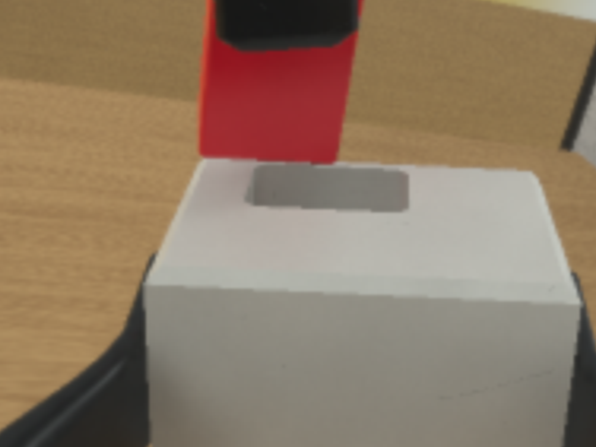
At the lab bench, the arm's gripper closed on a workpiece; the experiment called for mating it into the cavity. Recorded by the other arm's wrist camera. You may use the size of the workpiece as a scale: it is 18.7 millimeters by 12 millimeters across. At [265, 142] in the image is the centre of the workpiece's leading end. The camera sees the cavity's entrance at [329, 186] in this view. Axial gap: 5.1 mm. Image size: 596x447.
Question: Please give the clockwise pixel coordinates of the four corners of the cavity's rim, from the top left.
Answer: [255, 162], [408, 169], [410, 213], [242, 205]

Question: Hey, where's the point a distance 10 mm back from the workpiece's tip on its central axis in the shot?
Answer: [273, 77]

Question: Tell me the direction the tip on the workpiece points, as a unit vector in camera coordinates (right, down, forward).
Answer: [-0.16, 0.83, 0.53]

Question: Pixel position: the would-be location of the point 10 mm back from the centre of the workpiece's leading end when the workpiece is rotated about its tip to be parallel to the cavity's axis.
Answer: [265, 72]

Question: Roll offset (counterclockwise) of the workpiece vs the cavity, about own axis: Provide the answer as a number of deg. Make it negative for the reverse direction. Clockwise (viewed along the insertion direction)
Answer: 10

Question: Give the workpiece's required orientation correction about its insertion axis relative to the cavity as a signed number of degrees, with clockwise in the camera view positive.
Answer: 10°

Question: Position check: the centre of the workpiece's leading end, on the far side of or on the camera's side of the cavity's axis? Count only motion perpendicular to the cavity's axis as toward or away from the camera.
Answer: far side

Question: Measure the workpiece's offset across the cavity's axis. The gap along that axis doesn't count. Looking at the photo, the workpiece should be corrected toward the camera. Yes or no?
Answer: Yes

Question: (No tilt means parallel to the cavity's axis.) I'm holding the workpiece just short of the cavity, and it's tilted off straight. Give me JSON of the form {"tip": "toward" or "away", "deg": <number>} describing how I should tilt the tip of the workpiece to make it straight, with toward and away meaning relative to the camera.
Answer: {"tip": "toward", "deg": 10}

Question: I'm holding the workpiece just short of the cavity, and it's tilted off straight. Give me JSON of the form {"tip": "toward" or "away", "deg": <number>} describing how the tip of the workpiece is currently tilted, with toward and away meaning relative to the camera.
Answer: {"tip": "away", "deg": 10}

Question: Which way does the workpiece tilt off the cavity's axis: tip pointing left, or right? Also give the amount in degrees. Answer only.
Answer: 6 deg left
